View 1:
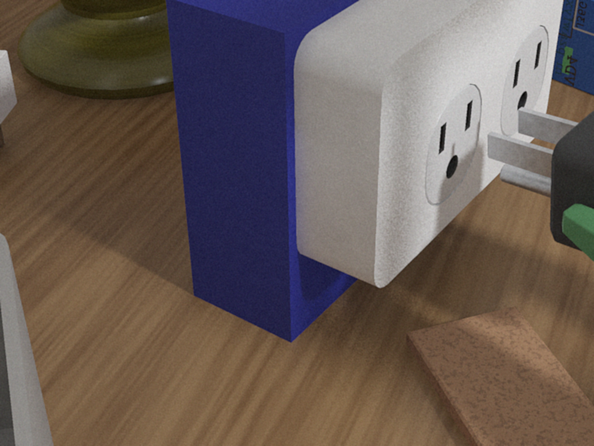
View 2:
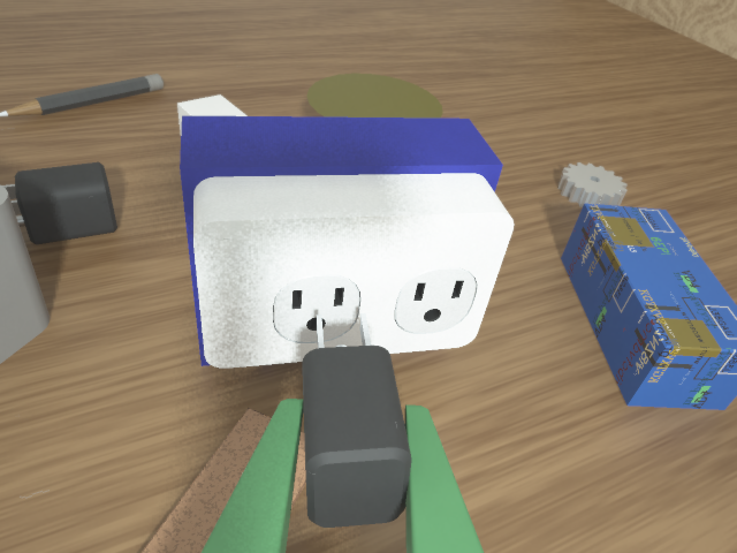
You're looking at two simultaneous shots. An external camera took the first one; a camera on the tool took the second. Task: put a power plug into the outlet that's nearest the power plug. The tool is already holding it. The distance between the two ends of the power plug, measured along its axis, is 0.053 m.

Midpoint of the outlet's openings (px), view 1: (454, 145)
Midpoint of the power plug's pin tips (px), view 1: (503, 150)
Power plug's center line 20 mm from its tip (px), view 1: (581, 174)
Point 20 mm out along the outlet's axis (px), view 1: (532, 172)
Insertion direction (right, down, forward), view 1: [-0.81, -0.33, 0.48]
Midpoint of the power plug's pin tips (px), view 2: (340, 334)
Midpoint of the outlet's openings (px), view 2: (317, 310)
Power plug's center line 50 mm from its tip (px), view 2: (357, 482)
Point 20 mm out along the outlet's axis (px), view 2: (327, 360)
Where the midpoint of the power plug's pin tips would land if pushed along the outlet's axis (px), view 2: (334, 310)
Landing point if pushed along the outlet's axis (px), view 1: (465, 137)

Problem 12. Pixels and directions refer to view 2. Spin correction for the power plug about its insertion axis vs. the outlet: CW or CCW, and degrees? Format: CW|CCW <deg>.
CW 4

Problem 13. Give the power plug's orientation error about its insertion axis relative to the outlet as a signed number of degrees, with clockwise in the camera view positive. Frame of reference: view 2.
-4°

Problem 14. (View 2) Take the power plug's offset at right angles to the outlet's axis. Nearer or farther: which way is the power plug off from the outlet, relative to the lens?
Farther

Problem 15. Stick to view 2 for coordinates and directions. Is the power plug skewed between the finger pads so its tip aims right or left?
Left

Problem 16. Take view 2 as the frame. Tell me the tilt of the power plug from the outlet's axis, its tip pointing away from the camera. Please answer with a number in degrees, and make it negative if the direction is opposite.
6

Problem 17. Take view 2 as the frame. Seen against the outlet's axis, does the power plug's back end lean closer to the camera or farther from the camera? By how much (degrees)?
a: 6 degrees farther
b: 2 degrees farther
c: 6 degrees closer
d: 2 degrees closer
c

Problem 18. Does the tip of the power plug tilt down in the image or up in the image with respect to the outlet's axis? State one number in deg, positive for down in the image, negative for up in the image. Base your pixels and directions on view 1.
1
